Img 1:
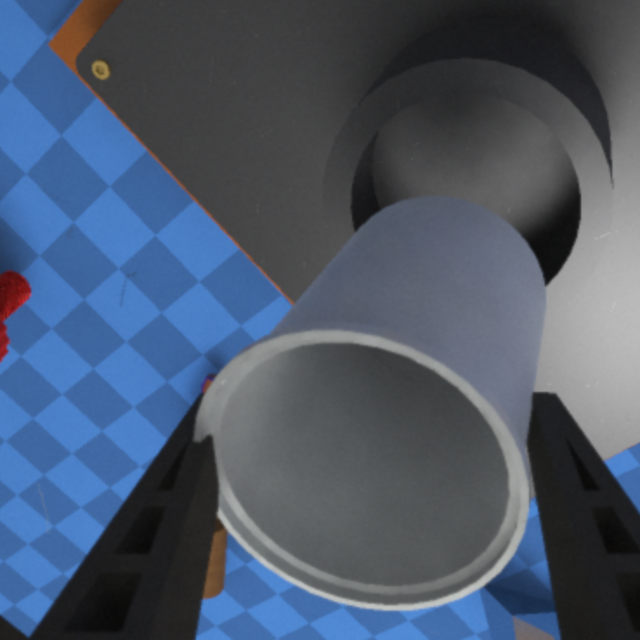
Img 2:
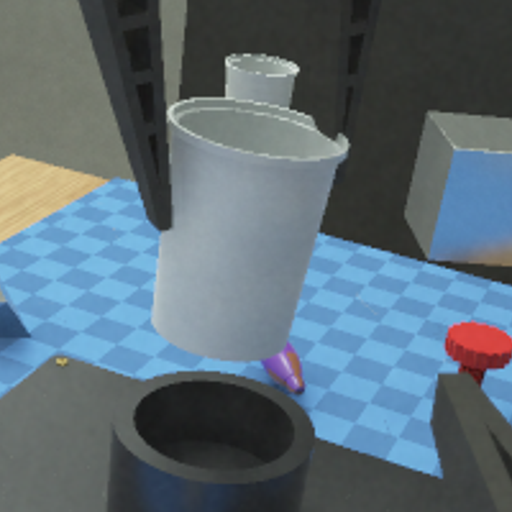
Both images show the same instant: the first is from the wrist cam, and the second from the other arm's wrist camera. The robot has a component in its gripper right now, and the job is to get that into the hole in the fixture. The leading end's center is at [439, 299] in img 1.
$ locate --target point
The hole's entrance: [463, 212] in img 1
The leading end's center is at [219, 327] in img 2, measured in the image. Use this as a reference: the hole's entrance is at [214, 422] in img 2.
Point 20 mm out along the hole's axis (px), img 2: [223, 356]
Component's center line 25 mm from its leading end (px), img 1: [404, 375]
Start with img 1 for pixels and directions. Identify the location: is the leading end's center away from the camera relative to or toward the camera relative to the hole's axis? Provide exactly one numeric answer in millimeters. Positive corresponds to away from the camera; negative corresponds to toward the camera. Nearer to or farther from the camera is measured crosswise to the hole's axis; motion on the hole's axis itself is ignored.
+5
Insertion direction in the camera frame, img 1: [0.19, -0.58, 0.79]
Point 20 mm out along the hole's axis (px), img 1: [449, 258]
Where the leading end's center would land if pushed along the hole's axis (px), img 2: [209, 412]
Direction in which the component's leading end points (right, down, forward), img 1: [0.25, -0.57, 0.78]
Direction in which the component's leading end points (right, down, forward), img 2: [-0.16, 0.83, 0.54]
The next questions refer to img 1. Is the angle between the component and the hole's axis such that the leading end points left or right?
Right
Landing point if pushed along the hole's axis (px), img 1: [458, 237]
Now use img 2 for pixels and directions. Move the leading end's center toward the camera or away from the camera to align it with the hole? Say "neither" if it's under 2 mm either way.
Toward
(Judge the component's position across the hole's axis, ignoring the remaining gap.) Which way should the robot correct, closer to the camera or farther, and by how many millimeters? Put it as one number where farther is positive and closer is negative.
-5 mm
